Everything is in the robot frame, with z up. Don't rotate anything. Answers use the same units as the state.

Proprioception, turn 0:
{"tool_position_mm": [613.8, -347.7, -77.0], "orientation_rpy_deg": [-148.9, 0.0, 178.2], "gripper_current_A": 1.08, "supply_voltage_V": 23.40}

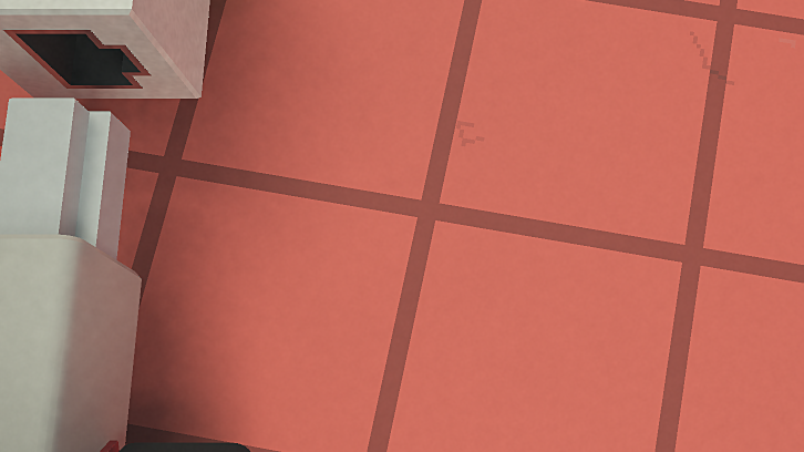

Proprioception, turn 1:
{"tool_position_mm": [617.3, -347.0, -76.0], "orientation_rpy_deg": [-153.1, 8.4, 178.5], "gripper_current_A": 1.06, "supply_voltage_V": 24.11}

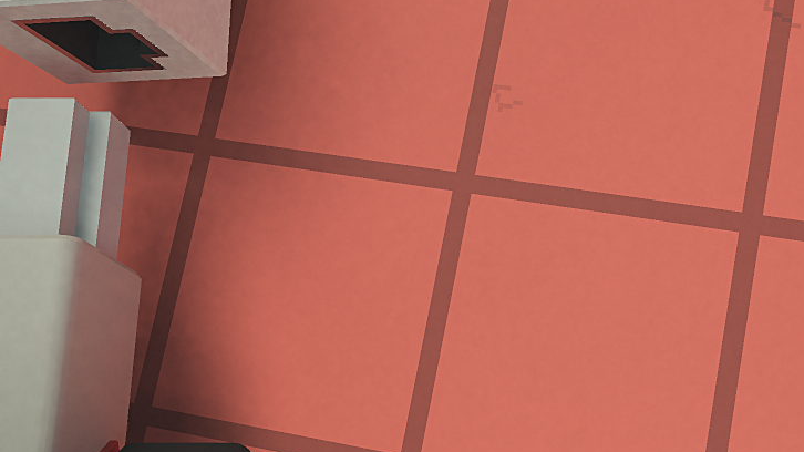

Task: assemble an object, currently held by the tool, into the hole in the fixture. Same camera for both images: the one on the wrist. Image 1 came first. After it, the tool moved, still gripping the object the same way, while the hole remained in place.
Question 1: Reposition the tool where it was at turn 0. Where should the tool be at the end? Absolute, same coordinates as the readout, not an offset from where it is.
[613.8, -347.7, -77.0]
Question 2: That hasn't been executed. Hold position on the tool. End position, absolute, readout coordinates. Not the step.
[617.3, -347.0, -76.0]
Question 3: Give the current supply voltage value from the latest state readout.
24.11 V
